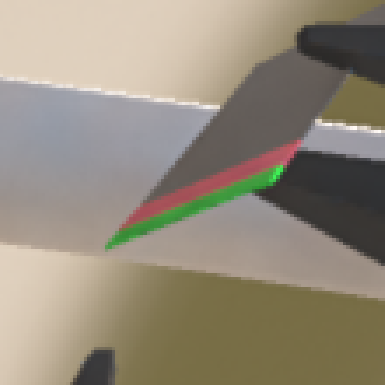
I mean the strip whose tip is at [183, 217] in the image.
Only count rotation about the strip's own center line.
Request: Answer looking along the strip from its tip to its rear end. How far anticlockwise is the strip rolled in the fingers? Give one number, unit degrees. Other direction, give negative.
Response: -18
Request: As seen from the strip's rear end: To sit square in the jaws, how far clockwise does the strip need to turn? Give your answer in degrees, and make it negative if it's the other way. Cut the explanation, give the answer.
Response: 18
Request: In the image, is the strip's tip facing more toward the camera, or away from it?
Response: toward
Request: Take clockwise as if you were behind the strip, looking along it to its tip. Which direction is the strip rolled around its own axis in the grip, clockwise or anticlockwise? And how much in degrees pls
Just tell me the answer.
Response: 18° anticlockwise
